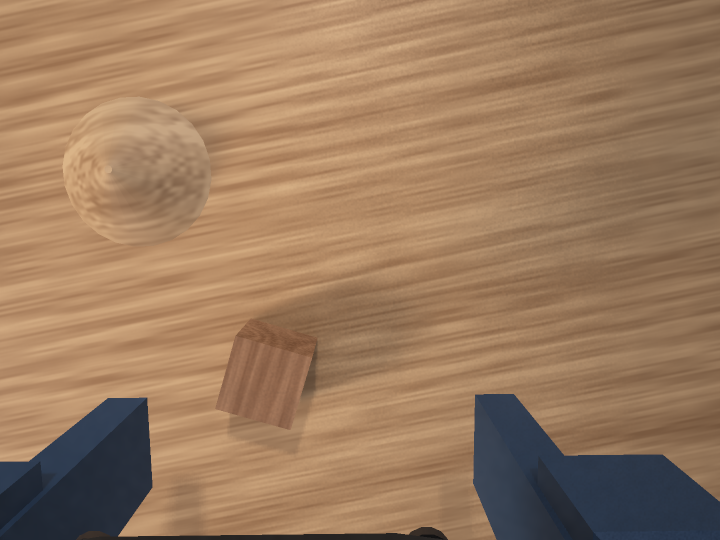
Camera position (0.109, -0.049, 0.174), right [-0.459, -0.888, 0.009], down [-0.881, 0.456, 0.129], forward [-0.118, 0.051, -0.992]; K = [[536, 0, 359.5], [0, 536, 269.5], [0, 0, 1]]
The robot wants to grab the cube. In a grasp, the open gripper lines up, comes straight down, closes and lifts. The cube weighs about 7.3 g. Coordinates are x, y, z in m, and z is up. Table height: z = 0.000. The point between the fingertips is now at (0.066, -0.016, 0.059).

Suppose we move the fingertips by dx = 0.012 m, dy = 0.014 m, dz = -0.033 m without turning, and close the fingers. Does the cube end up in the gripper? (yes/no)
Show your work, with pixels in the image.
Open fingertips: (131, 377) and (385, 374)
Their height above the table: 0.027 m
Way in: clear.
Between the pads: nothing. They close 0.004 m short of it.
Answer: no
